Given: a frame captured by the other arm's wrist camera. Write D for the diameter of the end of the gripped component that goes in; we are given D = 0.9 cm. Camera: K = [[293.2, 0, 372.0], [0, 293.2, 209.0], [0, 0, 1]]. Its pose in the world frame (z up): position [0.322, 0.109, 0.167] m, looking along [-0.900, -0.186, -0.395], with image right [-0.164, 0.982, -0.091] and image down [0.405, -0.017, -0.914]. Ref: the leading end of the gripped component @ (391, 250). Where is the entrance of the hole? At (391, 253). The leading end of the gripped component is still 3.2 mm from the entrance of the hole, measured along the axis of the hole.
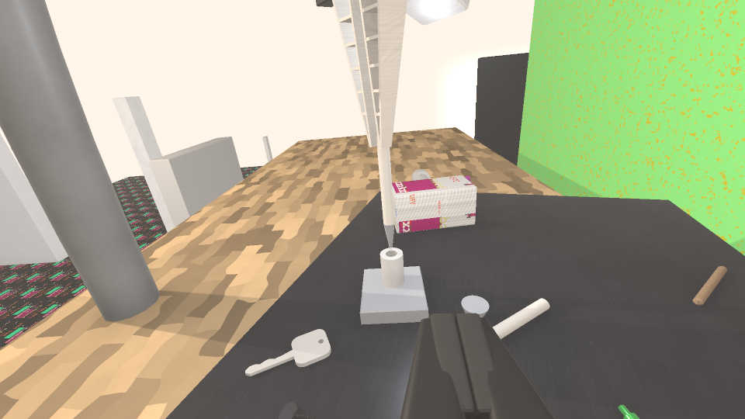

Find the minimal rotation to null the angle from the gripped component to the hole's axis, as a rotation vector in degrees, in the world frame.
[0, 0, 0]
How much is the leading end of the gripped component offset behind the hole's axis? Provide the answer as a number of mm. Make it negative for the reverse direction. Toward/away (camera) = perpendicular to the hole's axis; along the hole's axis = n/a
0.0
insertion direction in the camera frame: [0.09, 0.91, 0.40]
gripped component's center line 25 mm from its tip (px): (389, 224)
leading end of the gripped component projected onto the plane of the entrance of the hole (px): (391, 253)
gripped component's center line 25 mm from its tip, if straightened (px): (389, 224)
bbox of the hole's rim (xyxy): [385, 250, 397, 256]
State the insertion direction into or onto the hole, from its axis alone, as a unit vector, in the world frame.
[0.00, 0.00, -1.00]
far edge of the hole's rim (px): (391, 250)
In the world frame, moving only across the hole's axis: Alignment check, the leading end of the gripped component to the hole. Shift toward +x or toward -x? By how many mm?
0.0 mm
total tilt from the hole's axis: 0.0 deg
